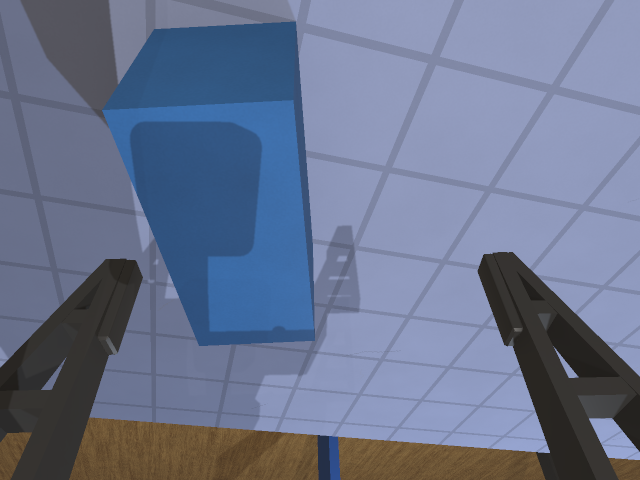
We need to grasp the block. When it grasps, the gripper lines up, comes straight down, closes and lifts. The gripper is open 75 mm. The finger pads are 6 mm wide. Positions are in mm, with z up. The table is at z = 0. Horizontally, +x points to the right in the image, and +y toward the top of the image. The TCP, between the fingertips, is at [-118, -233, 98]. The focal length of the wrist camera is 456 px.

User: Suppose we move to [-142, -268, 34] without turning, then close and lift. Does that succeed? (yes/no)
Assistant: yes

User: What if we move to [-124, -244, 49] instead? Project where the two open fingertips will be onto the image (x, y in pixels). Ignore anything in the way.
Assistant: [172, 175] and [410, 172]

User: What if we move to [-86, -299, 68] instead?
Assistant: [297, 326] and [499, 322]

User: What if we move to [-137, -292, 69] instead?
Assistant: [153, 320] and [364, 316]

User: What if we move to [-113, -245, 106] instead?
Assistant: [171, 330] and [501, 323]

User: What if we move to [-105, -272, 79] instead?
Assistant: [234, 306] and [475, 302]
